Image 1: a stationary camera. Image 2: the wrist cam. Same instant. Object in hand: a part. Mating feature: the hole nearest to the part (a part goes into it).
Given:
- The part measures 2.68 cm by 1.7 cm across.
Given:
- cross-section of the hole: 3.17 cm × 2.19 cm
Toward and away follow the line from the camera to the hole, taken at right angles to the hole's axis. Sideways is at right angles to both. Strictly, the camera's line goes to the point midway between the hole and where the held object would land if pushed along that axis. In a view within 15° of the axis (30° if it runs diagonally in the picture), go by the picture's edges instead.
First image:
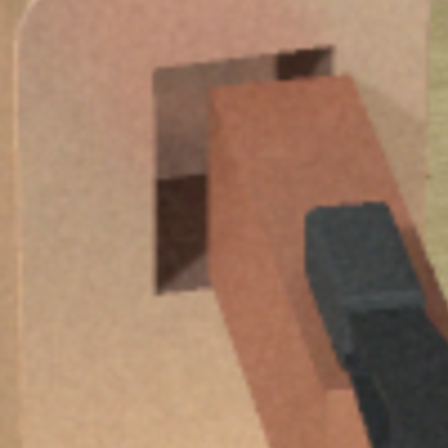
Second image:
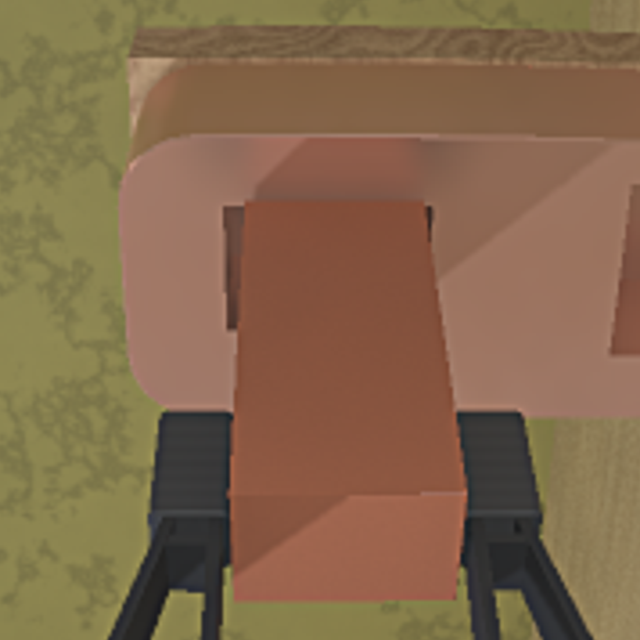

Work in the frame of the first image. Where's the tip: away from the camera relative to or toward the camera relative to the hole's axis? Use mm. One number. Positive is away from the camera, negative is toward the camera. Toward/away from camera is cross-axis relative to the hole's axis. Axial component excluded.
2
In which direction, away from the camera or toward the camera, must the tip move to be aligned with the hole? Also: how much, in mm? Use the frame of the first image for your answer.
toward, 2 mm
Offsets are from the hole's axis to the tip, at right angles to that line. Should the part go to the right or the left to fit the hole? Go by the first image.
It should go to the left.
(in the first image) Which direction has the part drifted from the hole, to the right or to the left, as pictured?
It has drifted to the right.
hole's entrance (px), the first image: (243, 171)
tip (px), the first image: (279, 176)
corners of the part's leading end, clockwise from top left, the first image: (208, 86), (350, 73), (349, 265), (209, 278)
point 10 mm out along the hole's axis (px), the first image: (266, 214)
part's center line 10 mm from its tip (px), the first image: (296, 220)
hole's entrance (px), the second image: (327, 270)
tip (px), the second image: (333, 248)
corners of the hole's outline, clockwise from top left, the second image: (223, 206), (433, 207), (426, 331), (226, 331)
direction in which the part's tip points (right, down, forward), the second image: [0.00, -0.63, 0.78]
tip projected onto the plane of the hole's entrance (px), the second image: (333, 246)
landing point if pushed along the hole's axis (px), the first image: (277, 173)
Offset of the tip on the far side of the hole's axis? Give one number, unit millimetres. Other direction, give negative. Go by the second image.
-4
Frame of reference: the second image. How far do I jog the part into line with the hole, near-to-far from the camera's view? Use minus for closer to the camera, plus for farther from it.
+4 mm
